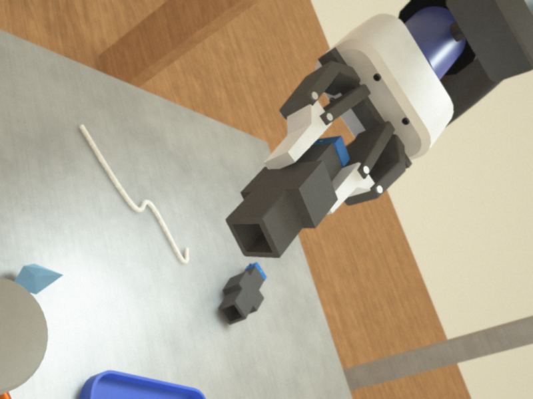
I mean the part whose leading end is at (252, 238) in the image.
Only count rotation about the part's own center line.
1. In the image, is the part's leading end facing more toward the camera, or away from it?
toward

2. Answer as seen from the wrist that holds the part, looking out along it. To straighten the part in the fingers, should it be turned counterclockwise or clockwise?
clockwise

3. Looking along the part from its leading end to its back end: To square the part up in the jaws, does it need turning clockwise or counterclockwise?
counterclockwise

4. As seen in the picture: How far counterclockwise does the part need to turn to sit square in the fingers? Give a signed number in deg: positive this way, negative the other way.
16.2
